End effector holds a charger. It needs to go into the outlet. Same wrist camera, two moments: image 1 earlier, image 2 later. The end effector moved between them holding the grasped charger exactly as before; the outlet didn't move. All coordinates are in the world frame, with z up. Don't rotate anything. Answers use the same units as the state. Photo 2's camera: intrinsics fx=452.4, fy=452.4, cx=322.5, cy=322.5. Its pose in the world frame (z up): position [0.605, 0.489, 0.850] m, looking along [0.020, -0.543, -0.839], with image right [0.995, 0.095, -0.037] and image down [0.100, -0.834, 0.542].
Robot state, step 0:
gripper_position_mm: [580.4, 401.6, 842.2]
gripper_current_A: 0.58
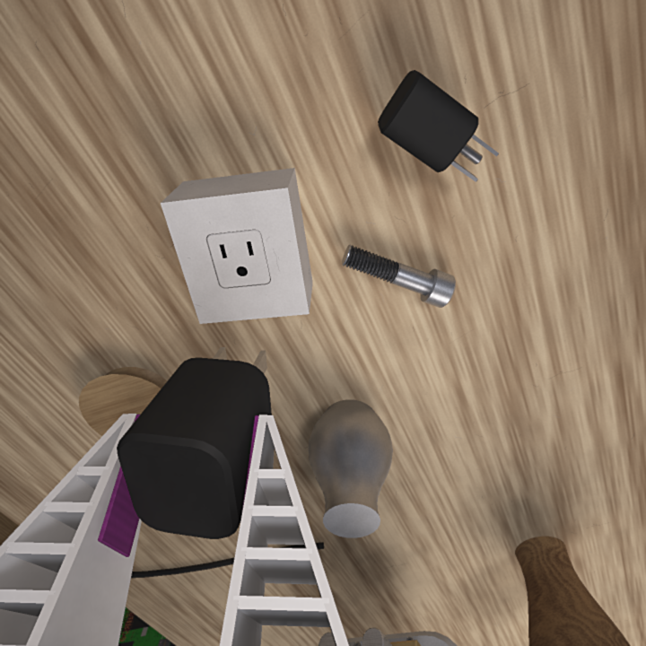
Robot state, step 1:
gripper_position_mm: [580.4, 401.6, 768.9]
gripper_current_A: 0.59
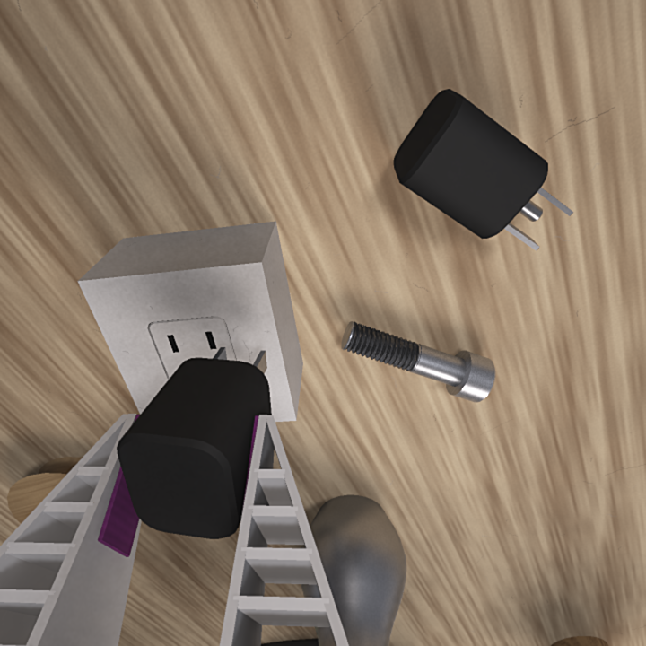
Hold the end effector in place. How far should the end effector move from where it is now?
[0.0, 0.0, 0.0]
